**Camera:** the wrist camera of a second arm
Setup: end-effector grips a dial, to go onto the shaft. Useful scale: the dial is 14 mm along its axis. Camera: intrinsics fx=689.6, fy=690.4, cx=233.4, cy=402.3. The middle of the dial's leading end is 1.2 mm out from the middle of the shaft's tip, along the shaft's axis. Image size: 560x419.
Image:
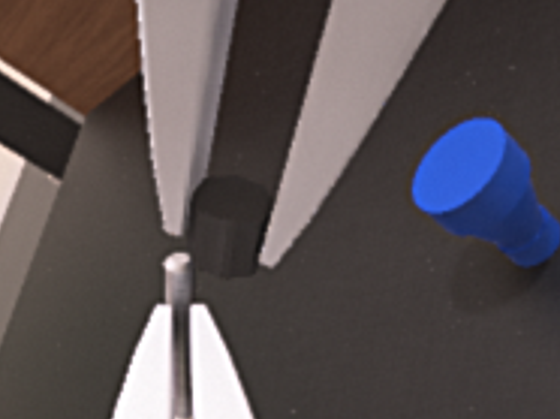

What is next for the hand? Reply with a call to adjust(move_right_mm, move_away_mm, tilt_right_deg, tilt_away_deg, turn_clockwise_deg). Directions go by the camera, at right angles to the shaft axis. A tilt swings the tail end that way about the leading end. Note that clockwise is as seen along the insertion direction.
adjust(-9.8, -0.1, -5, 2, 0)

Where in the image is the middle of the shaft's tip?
(180, 258)

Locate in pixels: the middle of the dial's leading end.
(225, 254)

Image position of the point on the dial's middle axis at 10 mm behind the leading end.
(231, 215)

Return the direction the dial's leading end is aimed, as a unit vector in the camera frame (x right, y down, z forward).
[-0.13, 0.63, 0.76]

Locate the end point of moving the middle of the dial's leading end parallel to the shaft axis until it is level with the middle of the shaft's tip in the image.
(225, 258)

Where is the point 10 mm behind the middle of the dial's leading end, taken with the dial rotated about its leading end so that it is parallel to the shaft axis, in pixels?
(226, 214)
